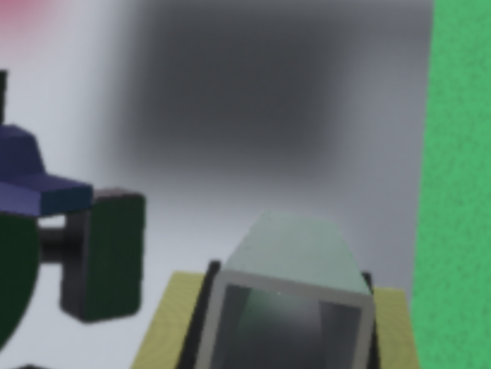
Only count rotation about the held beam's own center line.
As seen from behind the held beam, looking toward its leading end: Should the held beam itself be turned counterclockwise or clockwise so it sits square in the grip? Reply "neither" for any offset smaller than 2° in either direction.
counterclockwise
